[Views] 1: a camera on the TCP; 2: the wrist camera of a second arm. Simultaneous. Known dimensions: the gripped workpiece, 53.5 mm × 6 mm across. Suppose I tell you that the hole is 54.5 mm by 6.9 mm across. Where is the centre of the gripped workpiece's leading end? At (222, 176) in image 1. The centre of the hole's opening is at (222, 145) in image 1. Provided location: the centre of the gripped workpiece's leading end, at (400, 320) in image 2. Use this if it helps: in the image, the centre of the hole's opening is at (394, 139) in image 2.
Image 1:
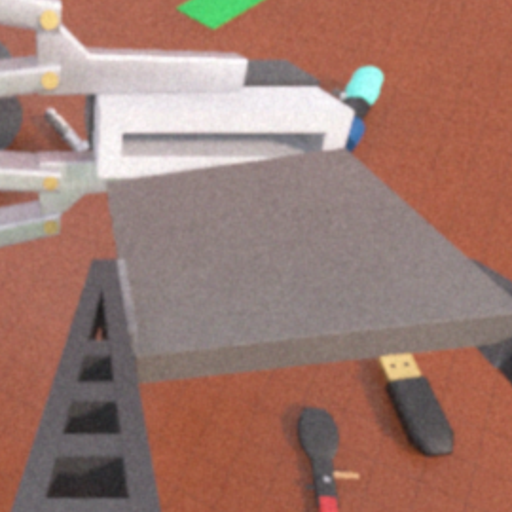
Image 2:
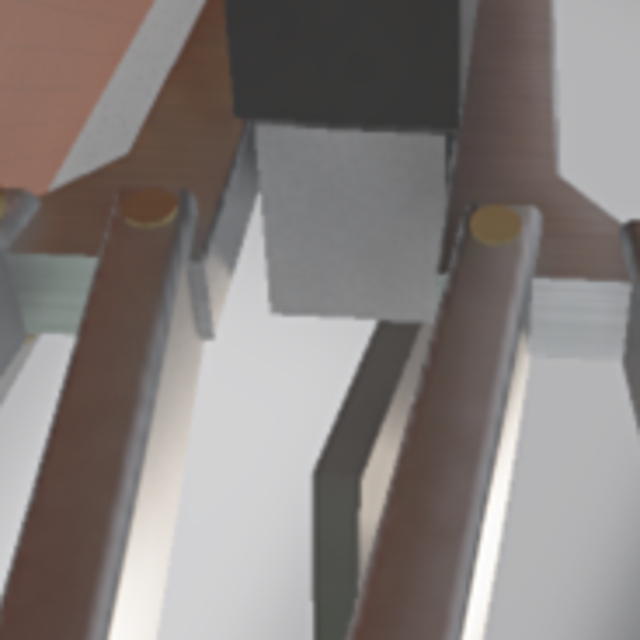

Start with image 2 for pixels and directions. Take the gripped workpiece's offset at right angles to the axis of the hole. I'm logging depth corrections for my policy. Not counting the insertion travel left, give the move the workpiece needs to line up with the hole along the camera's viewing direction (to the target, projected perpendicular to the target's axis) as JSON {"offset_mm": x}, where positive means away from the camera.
{"offset_mm": 7}

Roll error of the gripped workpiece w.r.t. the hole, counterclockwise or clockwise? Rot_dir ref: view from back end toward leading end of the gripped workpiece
counterclockwise

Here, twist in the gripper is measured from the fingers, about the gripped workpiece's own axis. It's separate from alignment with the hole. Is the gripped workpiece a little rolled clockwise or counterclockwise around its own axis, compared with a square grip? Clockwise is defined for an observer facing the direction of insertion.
counterclockwise
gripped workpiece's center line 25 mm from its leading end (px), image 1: (254, 231)
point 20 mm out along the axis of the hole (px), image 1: (243, 173)
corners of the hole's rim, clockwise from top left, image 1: (122, 132), (326, 132), (320, 157), (120, 157)
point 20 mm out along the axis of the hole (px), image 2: (396, 260)
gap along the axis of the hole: 25 mm
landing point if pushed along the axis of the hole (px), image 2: (398, 170)
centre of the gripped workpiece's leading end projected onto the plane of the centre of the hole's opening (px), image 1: (199, 140)
